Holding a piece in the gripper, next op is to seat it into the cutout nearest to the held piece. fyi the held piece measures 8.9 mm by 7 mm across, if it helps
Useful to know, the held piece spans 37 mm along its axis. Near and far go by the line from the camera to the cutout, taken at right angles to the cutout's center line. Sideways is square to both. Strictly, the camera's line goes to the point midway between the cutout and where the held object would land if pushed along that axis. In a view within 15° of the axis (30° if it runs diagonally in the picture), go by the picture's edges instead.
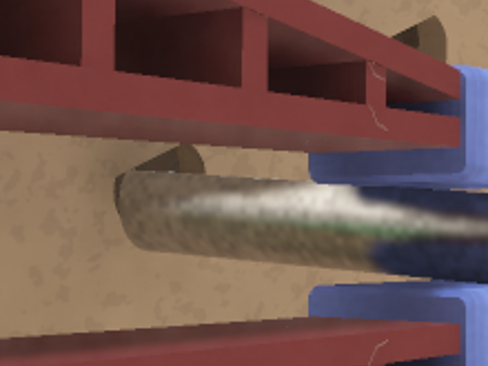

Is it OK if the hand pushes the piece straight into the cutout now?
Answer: Not yet. Tilt the piece's tail end 15.5° toward the bottom of the picture and 15.8° to the near side, pivoting on its tip. Turn it 31.0° counterclockwise, as seen from its tail end. Shift the piece 1.5 mm toward the top of the picture and 2.4 mm to the far side. Then push it straight in.
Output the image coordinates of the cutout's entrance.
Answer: (161, 186)
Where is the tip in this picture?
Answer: (151, 200)
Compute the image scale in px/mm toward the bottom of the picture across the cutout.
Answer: 11.2
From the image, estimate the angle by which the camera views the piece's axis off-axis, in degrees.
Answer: 51.0
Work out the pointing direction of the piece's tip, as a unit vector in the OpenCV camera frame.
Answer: [-0.90, -0.06, 0.44]
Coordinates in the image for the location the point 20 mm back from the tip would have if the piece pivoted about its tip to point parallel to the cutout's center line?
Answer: (286, 261)
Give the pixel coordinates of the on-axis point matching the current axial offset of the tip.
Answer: (179, 193)
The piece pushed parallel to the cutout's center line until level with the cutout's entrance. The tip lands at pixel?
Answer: (132, 192)
